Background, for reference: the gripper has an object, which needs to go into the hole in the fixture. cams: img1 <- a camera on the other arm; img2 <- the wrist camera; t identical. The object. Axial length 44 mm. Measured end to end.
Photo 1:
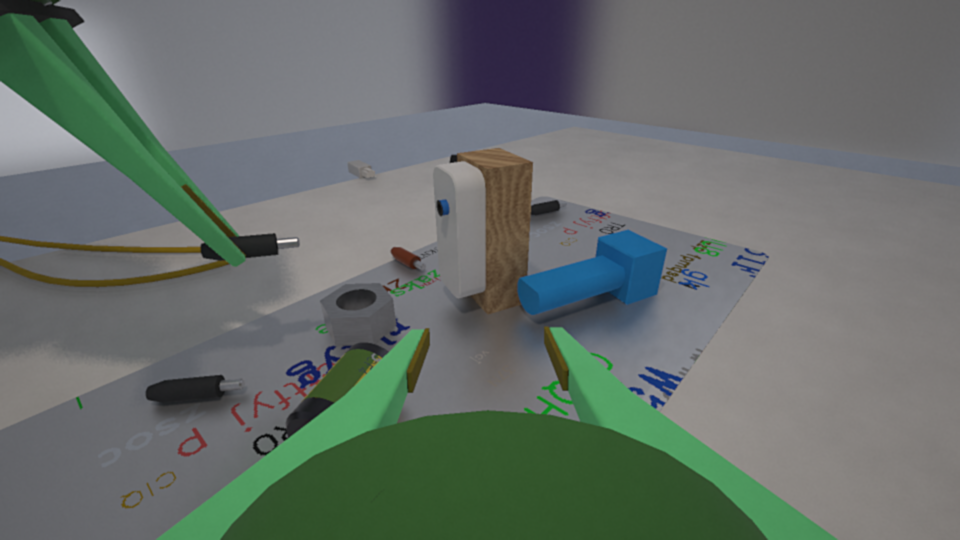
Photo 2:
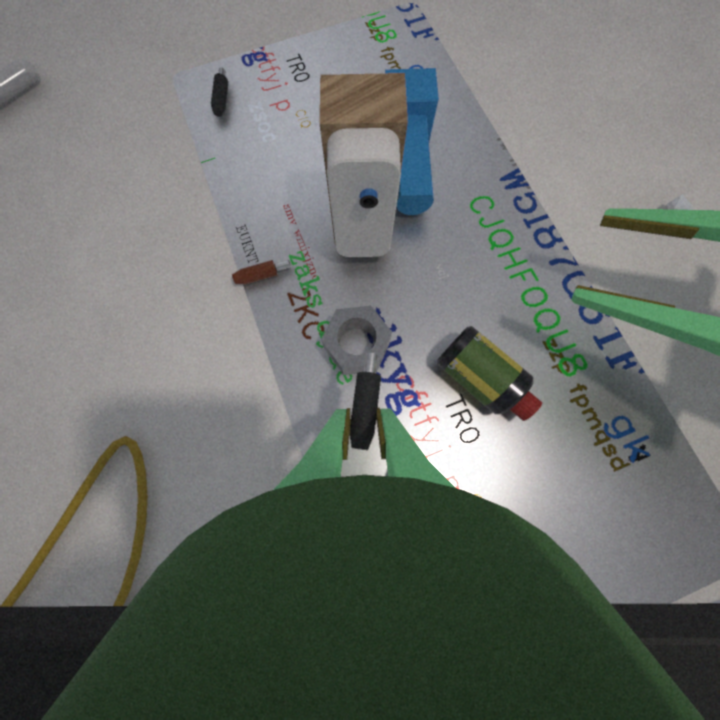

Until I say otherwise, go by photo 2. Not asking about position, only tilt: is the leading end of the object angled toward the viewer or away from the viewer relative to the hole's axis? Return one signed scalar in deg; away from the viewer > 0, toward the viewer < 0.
3
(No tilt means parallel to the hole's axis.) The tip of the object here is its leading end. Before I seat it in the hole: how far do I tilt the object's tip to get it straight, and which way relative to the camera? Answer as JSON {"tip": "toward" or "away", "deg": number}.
{"tip": "toward", "deg": 3}
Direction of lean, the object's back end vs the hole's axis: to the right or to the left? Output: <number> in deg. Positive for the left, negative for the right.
8
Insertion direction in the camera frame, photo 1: [0.89, -0.23, 0.39]
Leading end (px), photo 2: [371, 352]
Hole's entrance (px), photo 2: [368, 202]
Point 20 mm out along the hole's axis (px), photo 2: [369, 236]
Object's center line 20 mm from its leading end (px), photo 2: [366, 394]
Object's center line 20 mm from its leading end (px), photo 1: [257, 245]
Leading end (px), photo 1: [299, 241]
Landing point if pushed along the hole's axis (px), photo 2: [368, 208]
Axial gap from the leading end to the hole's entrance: 0.0793 m
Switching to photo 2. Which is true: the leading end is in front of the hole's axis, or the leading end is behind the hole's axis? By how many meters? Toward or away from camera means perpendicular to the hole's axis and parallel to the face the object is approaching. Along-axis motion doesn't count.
0.0045 m behind
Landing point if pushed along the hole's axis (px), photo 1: [440, 215]
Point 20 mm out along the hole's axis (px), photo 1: [407, 214]
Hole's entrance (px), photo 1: [439, 208]
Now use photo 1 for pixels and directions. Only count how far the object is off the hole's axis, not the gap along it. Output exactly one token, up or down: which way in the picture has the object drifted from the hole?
down
